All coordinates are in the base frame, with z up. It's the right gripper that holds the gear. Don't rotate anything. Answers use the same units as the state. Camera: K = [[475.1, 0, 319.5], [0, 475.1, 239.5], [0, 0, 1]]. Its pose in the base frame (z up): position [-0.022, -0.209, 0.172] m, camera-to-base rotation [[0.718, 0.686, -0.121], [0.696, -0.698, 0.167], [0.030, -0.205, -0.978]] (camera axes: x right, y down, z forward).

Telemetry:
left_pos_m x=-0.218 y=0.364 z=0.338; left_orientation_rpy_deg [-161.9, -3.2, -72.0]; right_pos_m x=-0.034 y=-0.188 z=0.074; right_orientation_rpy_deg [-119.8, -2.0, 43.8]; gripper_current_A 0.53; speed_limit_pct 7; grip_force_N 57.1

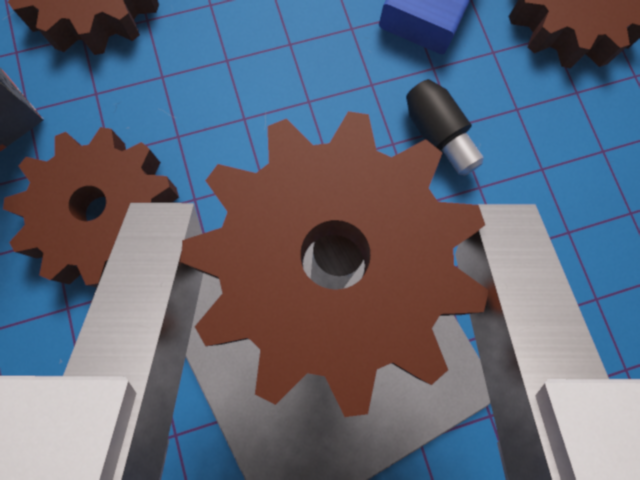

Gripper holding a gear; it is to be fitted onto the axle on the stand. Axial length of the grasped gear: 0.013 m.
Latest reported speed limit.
7%
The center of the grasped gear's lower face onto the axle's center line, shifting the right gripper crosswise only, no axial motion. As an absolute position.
x=-0.036 y=-0.183 z=0.074
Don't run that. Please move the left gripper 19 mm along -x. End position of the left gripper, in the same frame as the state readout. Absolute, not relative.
x=-0.237 y=0.364 z=0.338
